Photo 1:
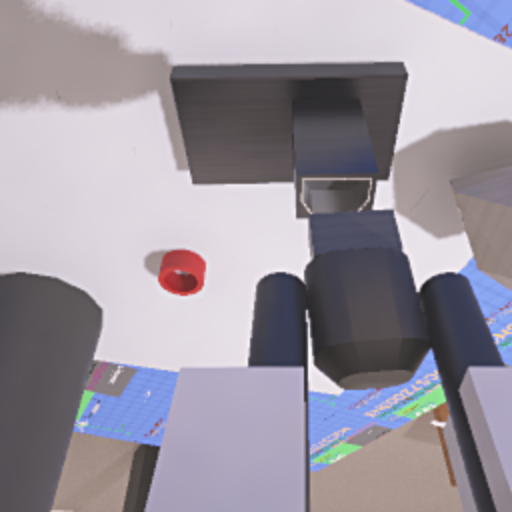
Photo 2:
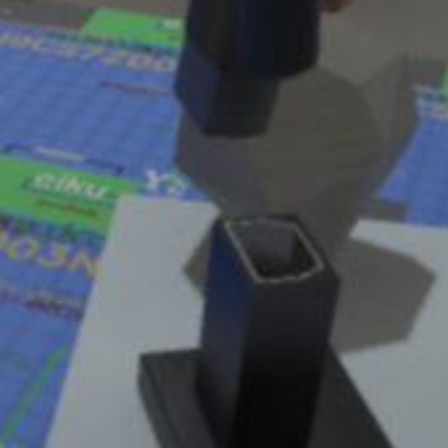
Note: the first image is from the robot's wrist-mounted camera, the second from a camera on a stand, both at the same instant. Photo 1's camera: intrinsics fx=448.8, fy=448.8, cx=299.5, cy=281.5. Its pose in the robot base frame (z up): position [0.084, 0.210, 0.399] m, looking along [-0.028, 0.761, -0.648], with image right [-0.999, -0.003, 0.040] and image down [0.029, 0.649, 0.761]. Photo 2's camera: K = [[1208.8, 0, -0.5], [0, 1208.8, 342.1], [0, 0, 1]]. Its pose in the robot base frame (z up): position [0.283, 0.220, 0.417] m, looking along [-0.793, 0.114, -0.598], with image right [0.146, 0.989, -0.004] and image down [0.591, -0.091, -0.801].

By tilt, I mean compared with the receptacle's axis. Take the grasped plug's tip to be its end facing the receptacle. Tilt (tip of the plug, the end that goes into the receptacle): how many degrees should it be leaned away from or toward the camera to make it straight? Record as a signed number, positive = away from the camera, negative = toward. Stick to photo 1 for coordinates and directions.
9°
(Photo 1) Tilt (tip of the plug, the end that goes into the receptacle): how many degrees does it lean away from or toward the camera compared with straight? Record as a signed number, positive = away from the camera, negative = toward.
-9°
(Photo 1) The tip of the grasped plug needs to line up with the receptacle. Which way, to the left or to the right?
Left
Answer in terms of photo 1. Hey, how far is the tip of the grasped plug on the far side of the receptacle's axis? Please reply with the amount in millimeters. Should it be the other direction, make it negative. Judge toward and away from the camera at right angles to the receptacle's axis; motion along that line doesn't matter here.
-16
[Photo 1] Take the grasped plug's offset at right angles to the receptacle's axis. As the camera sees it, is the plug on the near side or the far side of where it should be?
the near side
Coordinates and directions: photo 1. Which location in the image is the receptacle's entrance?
[335, 197]
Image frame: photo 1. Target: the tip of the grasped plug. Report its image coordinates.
[348, 227]
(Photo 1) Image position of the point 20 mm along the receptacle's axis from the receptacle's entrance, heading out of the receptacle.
[341, 235]
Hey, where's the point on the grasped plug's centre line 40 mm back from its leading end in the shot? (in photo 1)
[372, 360]
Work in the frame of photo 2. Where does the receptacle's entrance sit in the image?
[275, 248]
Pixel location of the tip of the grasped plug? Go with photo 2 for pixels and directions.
[220, 115]
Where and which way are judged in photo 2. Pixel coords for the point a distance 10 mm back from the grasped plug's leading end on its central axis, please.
[232, 69]
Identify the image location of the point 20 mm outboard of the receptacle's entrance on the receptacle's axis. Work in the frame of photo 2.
[287, 169]
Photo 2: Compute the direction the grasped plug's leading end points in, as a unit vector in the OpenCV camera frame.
[-0.14, 0.83, 0.54]
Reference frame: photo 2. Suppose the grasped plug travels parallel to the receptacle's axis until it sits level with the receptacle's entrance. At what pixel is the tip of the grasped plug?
[204, 256]
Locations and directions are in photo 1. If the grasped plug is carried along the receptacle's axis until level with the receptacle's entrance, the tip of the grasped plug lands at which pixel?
[336, 157]
